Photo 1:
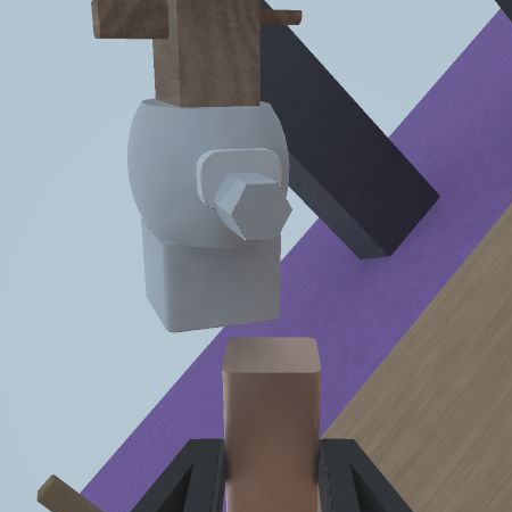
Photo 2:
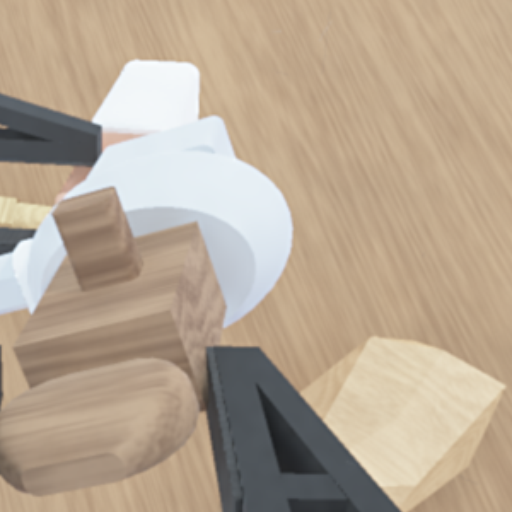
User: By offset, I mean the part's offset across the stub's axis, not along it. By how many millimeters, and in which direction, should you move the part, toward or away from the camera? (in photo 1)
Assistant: 13 mm toward the camera
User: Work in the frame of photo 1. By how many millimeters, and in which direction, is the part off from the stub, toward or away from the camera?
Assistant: 13 mm away from the camera
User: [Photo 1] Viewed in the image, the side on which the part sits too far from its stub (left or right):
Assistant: Left
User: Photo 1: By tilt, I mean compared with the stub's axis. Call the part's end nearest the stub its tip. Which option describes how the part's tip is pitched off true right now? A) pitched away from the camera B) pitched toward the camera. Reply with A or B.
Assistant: A
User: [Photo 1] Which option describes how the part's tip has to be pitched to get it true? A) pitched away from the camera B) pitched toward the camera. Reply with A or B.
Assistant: B
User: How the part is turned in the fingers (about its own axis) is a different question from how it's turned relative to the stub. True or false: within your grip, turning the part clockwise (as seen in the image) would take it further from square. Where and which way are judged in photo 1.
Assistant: False
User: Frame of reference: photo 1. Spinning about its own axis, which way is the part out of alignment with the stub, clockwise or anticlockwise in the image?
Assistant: It's out anticlockwise.
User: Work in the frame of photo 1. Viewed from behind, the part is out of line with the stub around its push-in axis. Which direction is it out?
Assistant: Counterclockwise
